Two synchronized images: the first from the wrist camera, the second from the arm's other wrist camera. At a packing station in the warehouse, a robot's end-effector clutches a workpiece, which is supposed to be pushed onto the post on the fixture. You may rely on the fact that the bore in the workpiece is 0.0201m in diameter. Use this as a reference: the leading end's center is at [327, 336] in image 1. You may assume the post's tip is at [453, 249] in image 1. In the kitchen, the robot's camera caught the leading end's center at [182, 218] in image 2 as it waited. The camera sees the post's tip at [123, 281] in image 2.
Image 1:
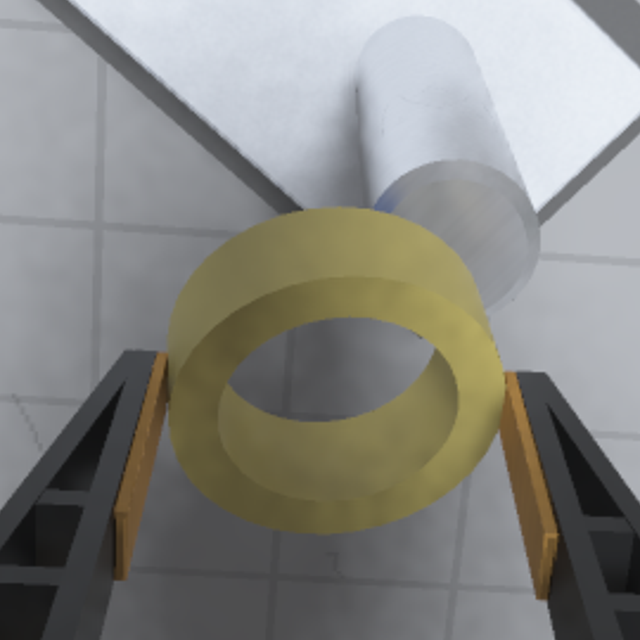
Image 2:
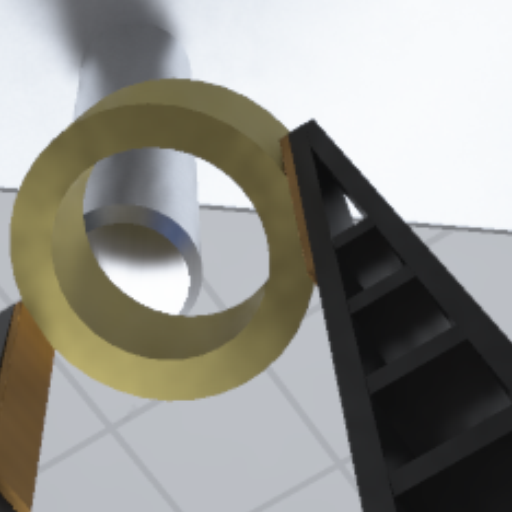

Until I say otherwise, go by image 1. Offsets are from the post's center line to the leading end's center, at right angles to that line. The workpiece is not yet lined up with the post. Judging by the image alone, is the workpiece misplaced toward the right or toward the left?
Toward the left

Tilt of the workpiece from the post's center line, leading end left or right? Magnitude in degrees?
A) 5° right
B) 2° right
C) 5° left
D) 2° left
C

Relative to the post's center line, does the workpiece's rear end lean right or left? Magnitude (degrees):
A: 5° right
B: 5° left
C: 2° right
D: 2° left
A

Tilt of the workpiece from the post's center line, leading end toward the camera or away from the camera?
Toward

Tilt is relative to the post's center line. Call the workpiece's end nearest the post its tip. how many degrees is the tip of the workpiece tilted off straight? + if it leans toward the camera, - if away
+14°

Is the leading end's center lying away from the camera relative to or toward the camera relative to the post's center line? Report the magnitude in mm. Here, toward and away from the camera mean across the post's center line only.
Away, 4.0 mm

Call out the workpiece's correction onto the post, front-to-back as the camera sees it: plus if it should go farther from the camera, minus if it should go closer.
-4.0 mm

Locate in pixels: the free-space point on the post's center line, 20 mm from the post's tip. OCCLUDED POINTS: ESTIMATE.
[473, 342]

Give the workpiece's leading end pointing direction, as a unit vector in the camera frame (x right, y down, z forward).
[-0.14, -0.53, 0.84]

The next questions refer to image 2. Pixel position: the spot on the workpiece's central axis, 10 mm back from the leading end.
[158, 255]

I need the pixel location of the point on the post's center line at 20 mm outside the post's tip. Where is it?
[116, 391]

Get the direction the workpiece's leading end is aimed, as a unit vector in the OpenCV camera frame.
[0.20, -0.20, 0.96]

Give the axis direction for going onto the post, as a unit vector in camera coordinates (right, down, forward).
[-0.03, -0.32, 0.95]

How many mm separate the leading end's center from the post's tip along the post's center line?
8.0 mm

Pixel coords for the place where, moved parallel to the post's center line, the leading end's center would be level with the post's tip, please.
[181, 183]

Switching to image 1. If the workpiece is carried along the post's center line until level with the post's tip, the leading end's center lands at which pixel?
[327, 300]
